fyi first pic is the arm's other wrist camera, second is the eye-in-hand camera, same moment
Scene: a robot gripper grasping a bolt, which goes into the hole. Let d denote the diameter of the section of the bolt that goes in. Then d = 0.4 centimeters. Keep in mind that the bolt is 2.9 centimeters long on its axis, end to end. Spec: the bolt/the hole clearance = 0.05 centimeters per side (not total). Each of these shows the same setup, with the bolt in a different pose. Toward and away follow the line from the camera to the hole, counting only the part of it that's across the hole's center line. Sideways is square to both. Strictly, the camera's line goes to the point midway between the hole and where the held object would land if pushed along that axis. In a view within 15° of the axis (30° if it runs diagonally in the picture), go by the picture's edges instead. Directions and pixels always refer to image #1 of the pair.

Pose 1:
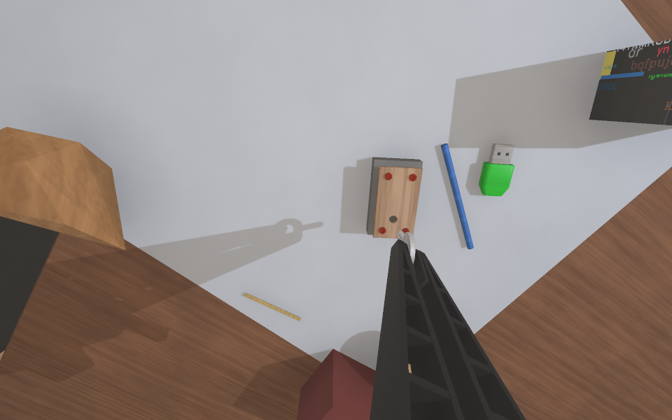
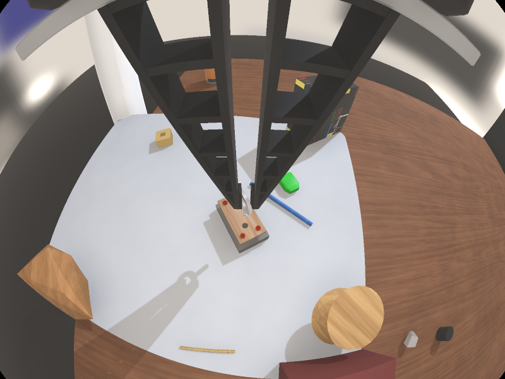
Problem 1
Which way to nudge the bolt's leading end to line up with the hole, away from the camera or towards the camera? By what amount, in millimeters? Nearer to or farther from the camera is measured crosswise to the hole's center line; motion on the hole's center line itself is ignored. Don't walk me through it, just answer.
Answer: 0.0 mm
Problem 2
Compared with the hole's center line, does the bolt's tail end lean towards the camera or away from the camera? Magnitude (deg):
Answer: 0°
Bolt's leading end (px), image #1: [400, 233]
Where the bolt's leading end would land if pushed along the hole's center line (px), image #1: [393, 219]
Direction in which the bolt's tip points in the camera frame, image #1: [0.00, -0.33, 0.94]
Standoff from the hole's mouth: 22.1 mm

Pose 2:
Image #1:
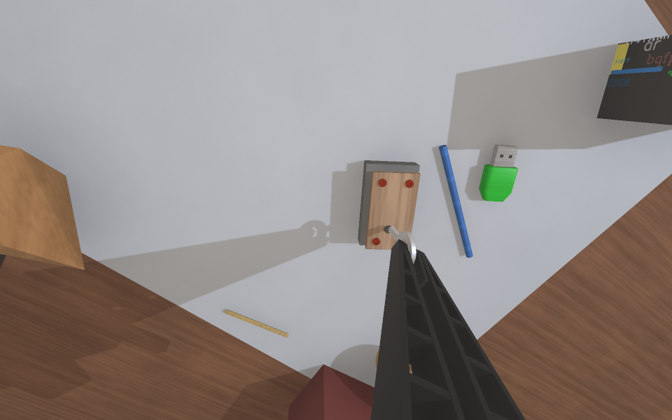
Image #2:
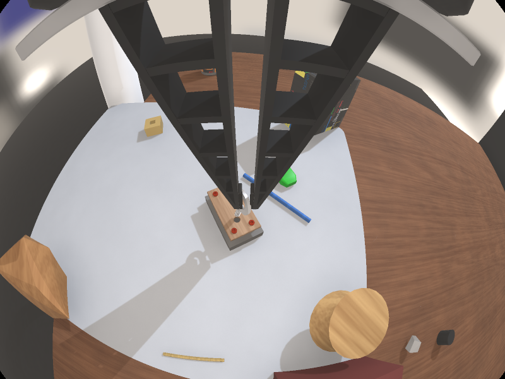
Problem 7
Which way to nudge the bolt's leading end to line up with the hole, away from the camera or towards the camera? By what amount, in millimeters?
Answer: Away, 1.3 mm
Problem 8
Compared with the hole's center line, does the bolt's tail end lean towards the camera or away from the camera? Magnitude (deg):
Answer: Away, 9°
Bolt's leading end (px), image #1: [391, 229]
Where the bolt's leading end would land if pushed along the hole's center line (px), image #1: [389, 226]
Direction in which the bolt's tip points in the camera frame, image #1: [-0.21, -0.43, 0.88]
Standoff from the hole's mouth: 4.0 mm

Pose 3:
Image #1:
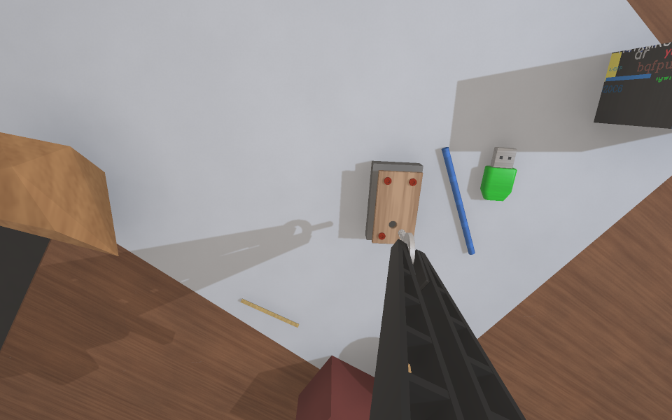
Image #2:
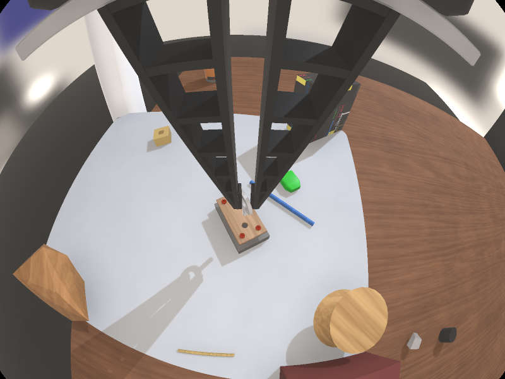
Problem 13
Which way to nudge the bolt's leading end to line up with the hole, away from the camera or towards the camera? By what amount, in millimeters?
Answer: Away, 1.3 mm
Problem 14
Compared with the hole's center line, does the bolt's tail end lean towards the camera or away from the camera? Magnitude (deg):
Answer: Away, 2°
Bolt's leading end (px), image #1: [401, 232]
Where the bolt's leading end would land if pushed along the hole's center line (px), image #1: [395, 221]
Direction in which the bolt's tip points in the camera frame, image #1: [0.02, -0.38, 0.92]
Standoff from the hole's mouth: 16.7 mm
